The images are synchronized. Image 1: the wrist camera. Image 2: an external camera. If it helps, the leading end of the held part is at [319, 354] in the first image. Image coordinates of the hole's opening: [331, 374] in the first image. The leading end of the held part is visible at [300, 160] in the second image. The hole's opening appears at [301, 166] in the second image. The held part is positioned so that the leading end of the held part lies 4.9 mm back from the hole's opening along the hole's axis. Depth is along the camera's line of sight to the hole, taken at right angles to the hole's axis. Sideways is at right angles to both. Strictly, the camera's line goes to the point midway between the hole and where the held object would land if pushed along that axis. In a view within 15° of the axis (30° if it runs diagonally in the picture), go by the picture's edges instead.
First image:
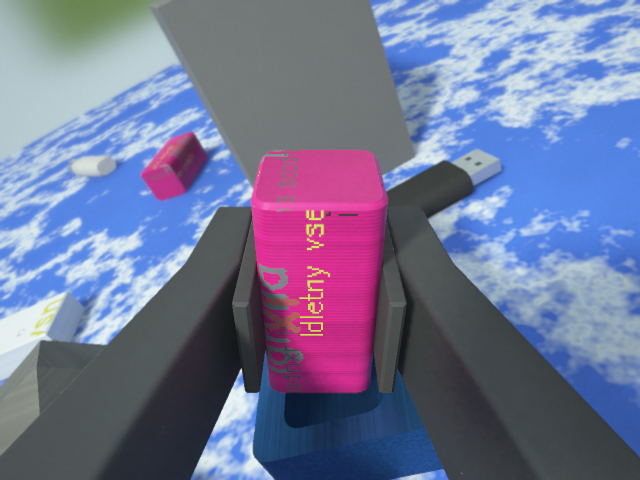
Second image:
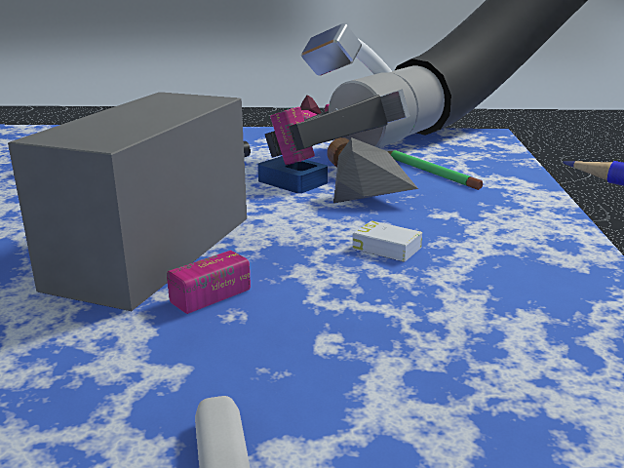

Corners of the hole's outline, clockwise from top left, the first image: [288, 348], [373, 324], [385, 408], [282, 431]
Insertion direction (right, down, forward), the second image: [0.00, 0.92, 0.40]
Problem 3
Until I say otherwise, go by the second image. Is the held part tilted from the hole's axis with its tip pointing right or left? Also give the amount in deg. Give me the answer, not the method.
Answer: Right, 16.6°
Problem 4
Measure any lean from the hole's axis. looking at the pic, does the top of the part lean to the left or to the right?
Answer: left
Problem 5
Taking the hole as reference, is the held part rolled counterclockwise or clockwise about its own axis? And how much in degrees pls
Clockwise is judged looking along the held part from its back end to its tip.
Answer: 0.0°
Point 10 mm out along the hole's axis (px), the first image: [312, 343]
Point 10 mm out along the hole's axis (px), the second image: [301, 153]
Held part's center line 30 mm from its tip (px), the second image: [288, 123]
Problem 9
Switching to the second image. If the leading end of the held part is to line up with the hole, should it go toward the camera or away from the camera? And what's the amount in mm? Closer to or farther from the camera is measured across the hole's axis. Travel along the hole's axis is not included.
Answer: Away, 1.7 mm
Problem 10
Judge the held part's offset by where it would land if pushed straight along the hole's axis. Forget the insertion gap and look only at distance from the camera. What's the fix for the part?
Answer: Move it away from the camera.
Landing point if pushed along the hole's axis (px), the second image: [300, 166]
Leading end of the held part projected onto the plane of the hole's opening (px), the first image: [328, 368]
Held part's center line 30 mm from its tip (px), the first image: [319, 228]
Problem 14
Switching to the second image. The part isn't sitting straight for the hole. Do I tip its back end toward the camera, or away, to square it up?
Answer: Toward
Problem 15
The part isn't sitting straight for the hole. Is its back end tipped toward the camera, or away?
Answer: Away
